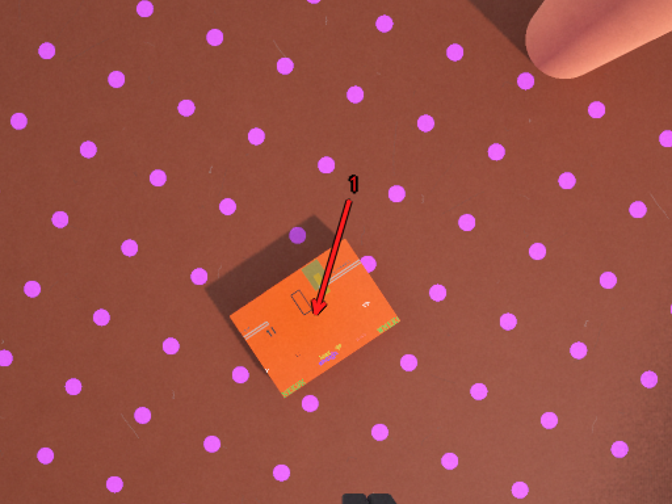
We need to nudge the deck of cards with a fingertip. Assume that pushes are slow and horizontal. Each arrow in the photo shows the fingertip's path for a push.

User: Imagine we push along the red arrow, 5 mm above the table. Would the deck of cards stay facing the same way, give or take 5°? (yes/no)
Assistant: no
